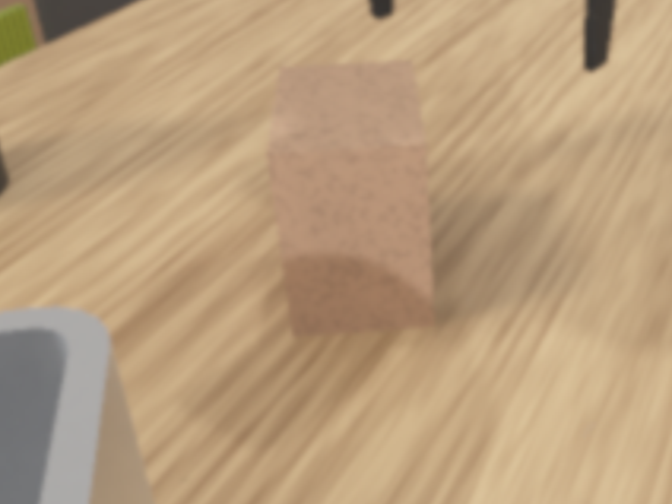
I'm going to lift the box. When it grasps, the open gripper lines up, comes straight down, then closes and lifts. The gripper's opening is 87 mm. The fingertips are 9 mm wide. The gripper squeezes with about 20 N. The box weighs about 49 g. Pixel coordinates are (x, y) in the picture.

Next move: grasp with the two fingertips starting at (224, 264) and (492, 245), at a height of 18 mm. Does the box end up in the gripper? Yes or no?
Yes
